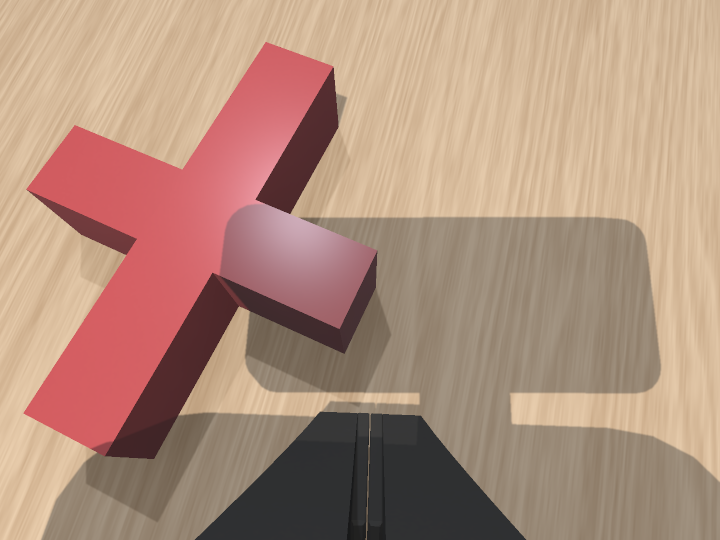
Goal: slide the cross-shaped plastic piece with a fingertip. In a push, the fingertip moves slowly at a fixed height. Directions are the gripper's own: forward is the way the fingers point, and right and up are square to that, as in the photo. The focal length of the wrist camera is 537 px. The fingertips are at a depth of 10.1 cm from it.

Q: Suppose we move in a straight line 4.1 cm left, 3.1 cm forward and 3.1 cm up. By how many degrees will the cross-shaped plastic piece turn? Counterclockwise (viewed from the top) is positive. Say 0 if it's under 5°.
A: 0

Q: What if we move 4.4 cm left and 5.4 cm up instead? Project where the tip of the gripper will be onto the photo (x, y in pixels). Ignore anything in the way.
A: (84, 128)

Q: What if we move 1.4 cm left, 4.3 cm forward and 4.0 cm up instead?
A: (315, 161)

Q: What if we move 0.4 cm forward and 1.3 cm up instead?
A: (371, 357)

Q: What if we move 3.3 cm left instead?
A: (195, 420)
